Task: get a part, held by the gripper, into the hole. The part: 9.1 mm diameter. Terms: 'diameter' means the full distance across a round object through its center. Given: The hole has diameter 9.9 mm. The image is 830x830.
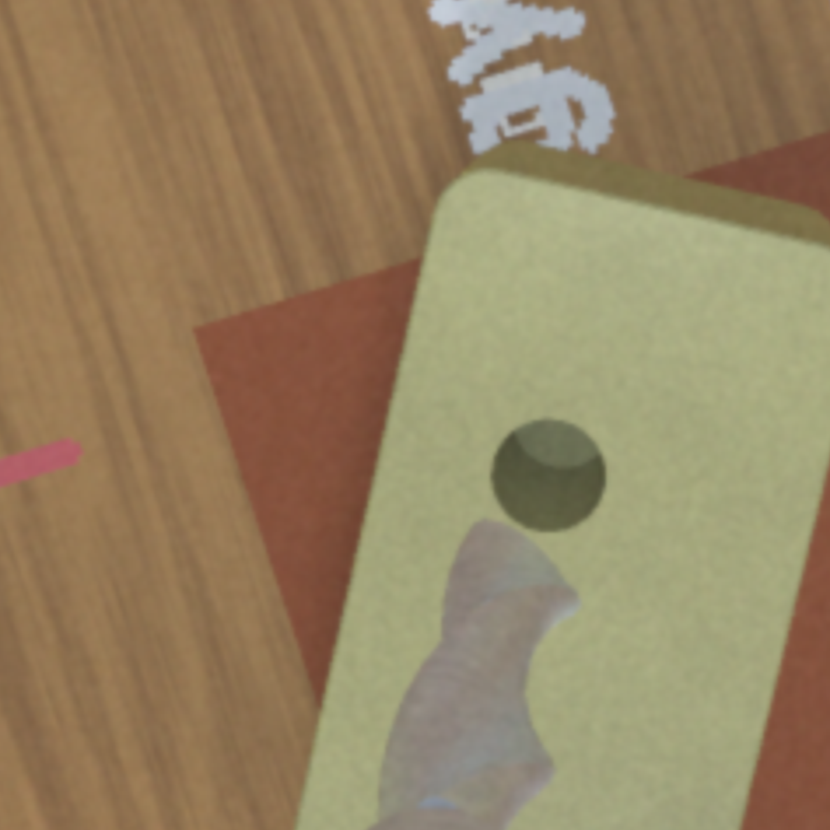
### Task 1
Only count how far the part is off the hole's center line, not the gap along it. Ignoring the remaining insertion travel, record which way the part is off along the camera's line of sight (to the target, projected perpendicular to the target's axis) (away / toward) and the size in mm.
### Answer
Toward, 2 mm
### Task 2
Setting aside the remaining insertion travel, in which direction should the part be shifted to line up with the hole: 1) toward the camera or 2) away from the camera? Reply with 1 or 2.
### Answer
2
